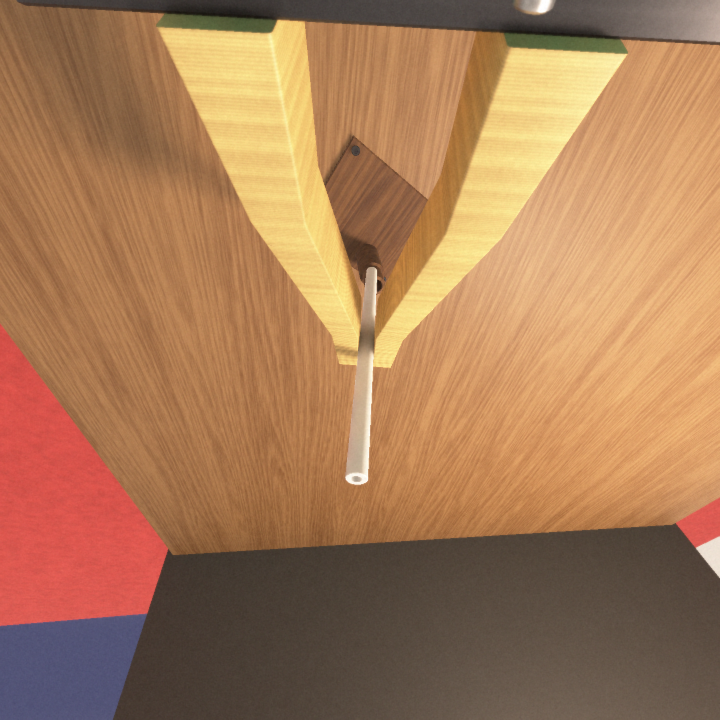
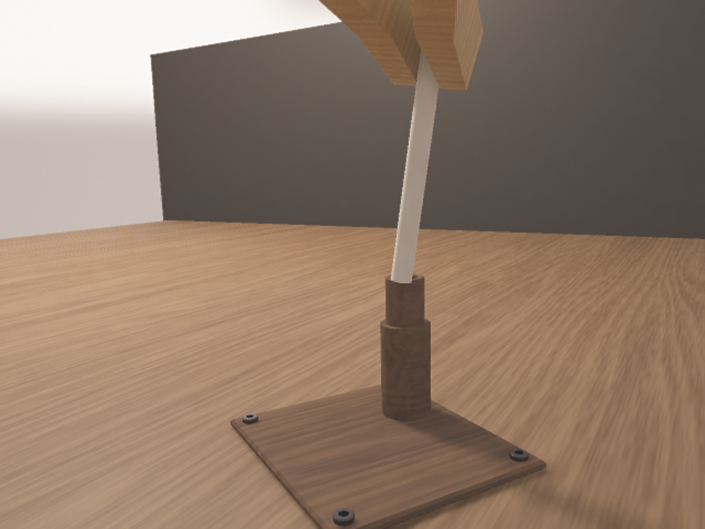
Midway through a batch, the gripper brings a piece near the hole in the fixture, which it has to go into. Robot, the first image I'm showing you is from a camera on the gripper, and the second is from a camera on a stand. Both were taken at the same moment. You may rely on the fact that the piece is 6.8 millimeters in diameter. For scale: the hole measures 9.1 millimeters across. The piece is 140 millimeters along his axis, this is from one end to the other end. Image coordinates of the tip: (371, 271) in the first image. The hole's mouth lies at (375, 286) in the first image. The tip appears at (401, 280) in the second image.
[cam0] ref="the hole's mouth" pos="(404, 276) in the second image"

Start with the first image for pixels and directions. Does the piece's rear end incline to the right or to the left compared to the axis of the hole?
left
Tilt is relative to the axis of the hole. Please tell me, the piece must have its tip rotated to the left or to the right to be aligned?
To the left.
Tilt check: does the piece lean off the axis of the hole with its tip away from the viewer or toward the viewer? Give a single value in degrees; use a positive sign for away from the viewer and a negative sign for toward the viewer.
3
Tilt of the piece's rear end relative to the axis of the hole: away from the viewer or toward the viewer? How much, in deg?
3° toward
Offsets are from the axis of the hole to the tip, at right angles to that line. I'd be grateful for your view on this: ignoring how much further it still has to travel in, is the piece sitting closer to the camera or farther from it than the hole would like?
closer
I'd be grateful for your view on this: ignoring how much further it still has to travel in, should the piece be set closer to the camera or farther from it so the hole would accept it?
farther
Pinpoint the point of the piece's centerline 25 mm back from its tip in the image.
(370, 291)
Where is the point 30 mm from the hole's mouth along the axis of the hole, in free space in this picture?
(381, 310)
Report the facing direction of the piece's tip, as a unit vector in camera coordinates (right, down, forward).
[0.06, -0.65, 0.76]
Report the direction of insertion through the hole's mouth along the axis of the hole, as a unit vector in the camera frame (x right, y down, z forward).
[-0.09, -0.65, 0.75]
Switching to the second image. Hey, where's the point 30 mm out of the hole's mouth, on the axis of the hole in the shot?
(403, 188)
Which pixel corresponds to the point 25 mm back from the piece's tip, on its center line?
(411, 204)
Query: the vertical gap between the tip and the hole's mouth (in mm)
0.7
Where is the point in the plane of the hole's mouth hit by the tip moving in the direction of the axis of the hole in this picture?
(401, 282)
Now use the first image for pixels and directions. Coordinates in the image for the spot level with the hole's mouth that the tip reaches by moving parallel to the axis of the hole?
(371, 271)
